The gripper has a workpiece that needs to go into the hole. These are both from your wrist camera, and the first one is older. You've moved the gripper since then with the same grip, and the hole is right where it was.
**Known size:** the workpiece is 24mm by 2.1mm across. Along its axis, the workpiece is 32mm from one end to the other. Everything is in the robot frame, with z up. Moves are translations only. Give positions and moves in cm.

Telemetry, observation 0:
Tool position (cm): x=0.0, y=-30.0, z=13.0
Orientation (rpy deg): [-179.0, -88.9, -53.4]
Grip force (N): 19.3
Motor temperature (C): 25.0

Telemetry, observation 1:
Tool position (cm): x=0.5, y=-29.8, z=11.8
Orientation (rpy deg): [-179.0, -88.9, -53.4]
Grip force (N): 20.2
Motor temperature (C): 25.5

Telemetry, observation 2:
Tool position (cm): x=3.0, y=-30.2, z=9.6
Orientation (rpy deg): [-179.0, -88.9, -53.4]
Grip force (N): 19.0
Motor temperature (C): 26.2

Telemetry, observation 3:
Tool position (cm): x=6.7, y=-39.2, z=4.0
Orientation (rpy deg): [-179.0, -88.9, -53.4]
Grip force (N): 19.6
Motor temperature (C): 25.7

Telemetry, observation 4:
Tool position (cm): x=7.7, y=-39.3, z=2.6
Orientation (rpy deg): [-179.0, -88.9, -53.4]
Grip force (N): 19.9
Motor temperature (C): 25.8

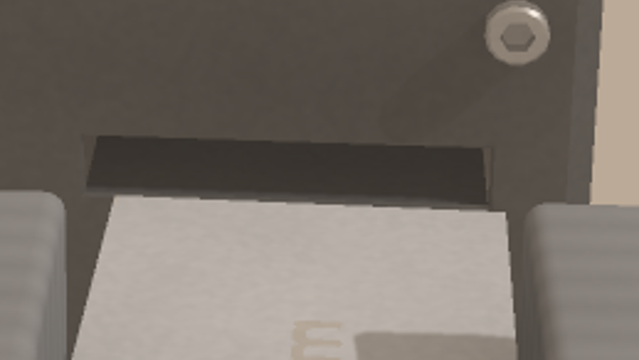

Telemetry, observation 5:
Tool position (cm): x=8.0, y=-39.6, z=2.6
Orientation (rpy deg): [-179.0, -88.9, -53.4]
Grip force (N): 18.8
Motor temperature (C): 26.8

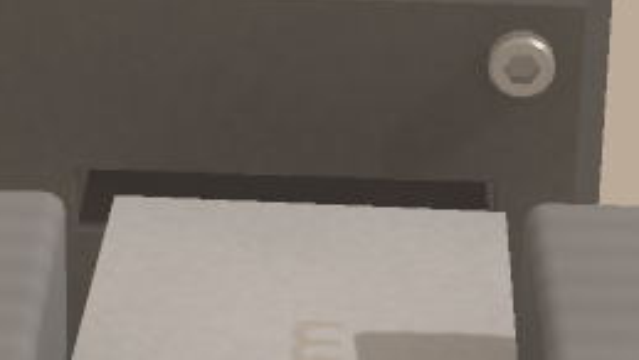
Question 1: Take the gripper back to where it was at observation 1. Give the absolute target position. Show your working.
Now at x=8.0, y=-39.6, z=2.6
Move by x=-7.5, y=9.8, z=9.2
x: 8.0 - 7.5 = 0.5
y: -39.6 + 9.8 = -29.8
z: 2.6 + 9.2 = 11.8
Answer: x=0.5, y=-29.8, z=11.8
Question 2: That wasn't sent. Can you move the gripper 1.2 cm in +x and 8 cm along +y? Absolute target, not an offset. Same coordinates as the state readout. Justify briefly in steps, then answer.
Now at x=8.0, y=-39.6, z=2.6
Move by x=1.2, y=8.0, z=0.0
x: 8.0 + 1.2 = 9.2
y: -39.6 + 8.0 = -31.6
z: 2.6 + 0.0 = 2.6
Answer: x=9.2, y=-31.6, z=2.6
